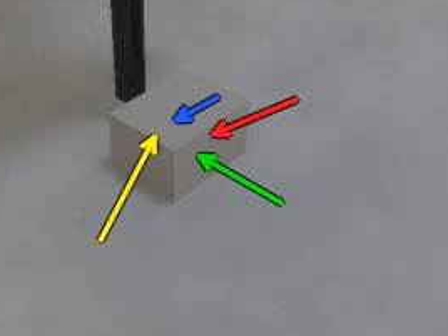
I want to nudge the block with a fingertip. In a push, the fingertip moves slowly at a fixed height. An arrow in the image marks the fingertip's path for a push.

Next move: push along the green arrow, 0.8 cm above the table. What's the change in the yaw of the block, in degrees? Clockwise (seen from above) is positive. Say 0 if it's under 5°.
0
